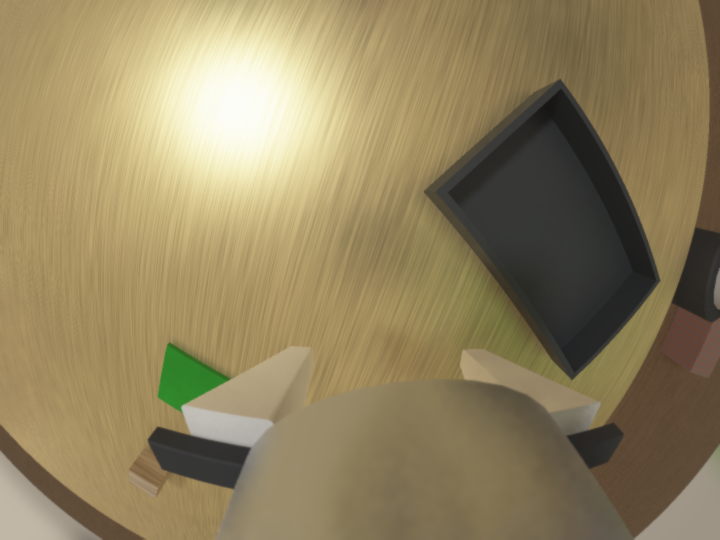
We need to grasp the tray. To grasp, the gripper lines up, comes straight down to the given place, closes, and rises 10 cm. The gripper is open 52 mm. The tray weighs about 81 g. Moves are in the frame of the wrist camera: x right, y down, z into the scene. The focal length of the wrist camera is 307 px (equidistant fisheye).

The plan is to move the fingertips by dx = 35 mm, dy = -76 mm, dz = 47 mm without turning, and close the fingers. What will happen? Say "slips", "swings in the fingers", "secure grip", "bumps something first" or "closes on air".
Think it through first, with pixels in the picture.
Open fingertips: (398, 178) and (493, 186)
Their height above the table: 5 mm
Way in: clear.
The fingers overlap it by 23 mm from their tips.
Width at the pads: 18 mm
Once gripped, the pads press on it about 15° from head-on.
Weight: about 81 g
Center of mass: (563, 238), 81 mm horizontally from the middle of where it's gripped
The pads can hold that.
Answer: secure grip
